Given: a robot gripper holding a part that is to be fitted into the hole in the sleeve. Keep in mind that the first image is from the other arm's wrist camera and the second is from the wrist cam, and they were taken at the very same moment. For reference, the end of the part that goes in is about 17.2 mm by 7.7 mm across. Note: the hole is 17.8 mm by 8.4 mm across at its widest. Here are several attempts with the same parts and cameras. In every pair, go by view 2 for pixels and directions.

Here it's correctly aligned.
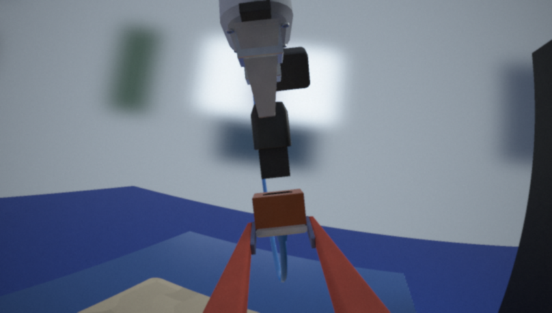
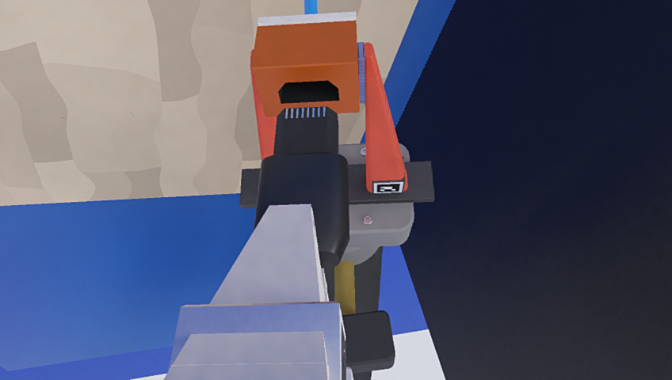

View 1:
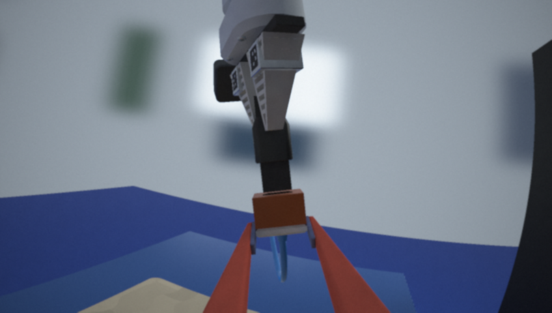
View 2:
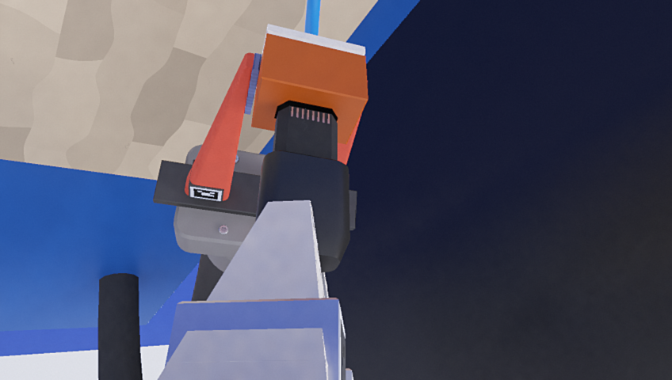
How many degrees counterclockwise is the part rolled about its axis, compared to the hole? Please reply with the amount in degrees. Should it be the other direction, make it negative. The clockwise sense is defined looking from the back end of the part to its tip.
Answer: 0
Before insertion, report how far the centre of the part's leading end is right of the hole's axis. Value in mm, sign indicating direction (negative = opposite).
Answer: 0.1
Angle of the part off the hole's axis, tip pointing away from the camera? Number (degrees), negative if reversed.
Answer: 0
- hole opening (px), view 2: (307, 114)

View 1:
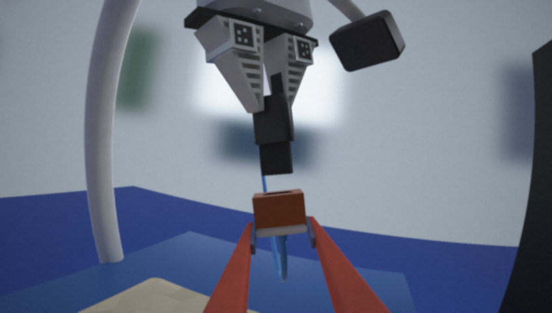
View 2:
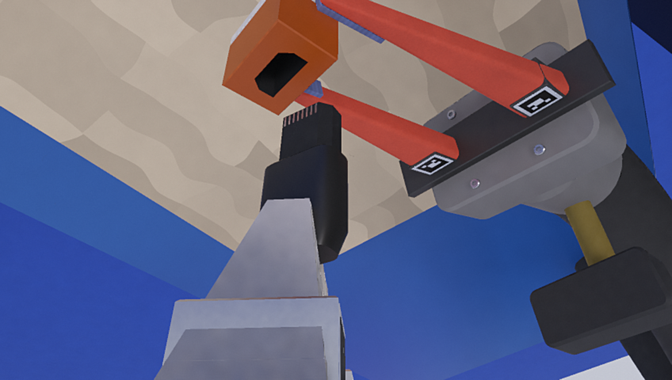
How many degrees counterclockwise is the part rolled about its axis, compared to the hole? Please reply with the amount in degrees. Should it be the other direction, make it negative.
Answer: -18
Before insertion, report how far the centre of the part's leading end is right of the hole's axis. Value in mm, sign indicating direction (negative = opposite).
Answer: 9.7
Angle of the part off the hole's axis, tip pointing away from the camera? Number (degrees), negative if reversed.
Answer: 1
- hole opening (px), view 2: (278, 73)

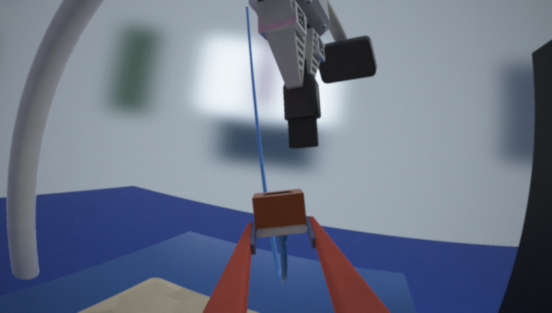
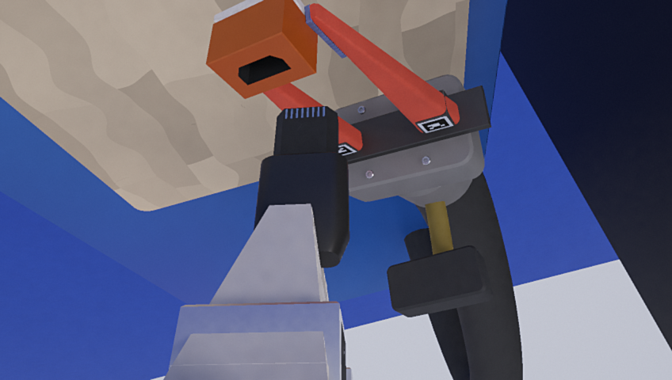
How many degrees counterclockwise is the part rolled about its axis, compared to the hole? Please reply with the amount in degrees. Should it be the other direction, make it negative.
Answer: -23
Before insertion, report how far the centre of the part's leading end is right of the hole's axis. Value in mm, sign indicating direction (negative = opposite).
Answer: 14.9
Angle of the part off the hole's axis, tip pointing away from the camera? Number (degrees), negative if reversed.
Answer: 6
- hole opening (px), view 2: (261, 69)

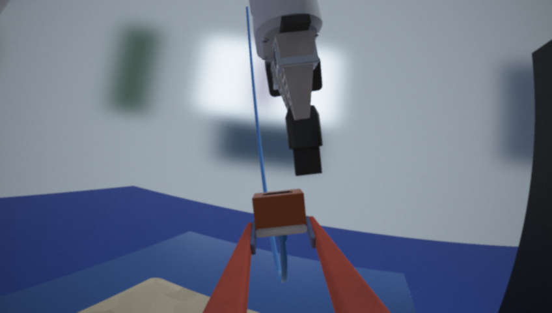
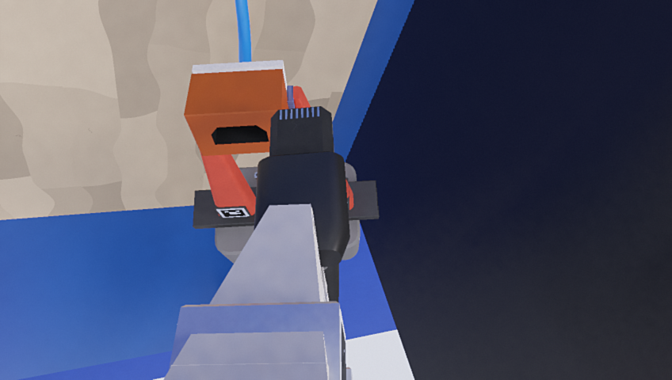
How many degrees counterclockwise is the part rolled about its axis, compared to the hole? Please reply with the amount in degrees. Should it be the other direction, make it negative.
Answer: 2
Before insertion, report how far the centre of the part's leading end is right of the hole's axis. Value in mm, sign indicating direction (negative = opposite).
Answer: 18.1
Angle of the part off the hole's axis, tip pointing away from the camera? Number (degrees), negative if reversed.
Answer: 0
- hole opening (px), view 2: (239, 134)
